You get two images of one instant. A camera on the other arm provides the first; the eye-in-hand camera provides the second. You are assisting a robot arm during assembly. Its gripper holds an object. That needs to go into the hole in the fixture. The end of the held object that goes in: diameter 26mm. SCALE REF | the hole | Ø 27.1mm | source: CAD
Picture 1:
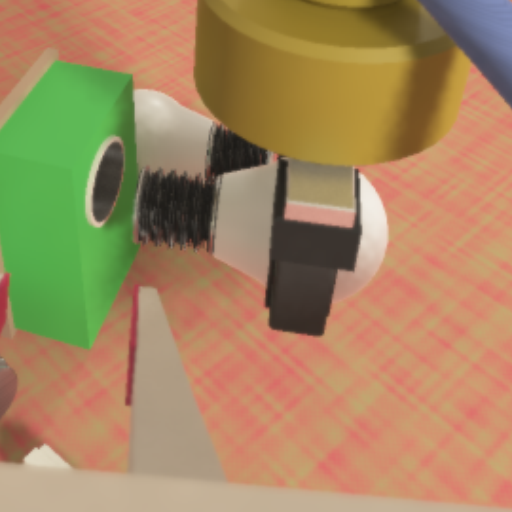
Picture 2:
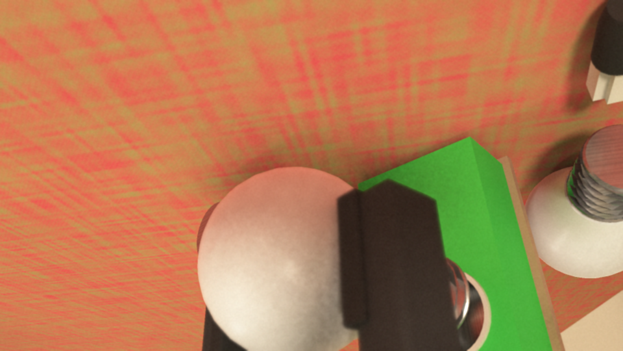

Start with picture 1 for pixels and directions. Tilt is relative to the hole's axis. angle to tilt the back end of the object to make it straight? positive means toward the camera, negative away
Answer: +8°
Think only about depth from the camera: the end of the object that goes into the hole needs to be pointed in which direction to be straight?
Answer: Away from the camera
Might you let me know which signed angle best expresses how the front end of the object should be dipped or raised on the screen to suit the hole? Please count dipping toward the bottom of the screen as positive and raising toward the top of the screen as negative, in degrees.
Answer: -5°
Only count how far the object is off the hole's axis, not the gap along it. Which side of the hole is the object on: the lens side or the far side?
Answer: the lens side
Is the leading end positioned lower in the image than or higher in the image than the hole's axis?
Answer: Lower
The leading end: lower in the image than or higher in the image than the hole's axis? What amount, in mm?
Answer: 4.8 mm lower
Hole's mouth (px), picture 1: (108, 181)
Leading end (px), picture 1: (138, 204)
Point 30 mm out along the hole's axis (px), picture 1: (195, 201)
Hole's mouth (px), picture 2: (444, 313)
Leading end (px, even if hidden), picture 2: (436, 297)
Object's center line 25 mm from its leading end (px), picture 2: (379, 282)
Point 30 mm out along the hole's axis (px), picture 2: (393, 299)
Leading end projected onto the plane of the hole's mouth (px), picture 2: (454, 303)
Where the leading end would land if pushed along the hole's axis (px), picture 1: (103, 195)
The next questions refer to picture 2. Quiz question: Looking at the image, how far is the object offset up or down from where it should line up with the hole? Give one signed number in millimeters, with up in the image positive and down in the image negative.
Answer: +4.1 mm
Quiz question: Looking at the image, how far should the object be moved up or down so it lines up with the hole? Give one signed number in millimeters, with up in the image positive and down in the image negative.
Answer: -4.1 mm
